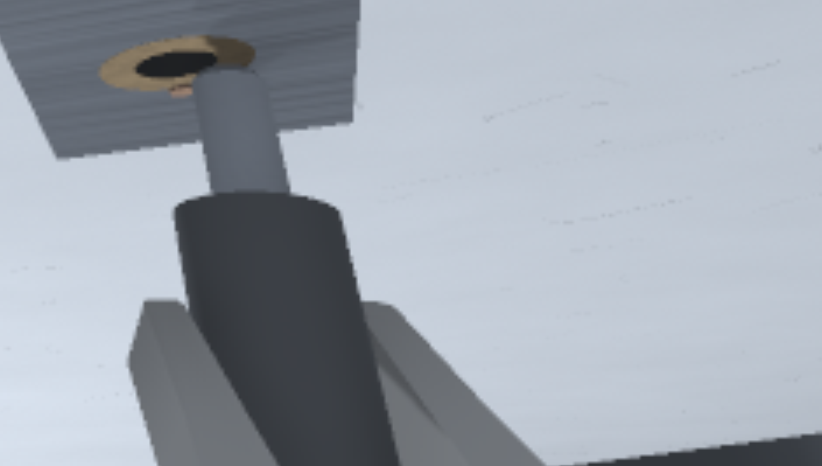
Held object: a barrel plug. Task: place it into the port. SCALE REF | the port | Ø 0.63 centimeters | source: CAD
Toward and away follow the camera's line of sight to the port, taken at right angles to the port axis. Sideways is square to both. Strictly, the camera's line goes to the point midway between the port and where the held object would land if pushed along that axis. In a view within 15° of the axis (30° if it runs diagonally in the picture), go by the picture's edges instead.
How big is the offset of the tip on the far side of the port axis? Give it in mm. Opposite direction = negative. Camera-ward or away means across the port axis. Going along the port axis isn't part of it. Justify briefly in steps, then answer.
Tip at [226, 73], port at [175, 64]
Gap along the axis ≈ 0.4 mm
Pushed straight in, it lands at [225, 68]
Its miss has a component of 12.3 px farther from the camera
Scale that way ≈ 4.25 px/mm
Offset = 12.3 / 4.25 = 2.9 mm
Answer: 2.9

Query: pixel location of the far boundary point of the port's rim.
[180, 76]

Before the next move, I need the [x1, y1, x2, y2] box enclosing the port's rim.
[134, 49, 217, 78]

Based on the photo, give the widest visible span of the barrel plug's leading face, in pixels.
53

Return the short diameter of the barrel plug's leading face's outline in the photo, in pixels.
18

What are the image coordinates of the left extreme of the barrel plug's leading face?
[200, 74]

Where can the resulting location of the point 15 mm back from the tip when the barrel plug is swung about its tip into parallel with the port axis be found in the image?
[294, 273]

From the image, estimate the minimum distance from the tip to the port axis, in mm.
4.5
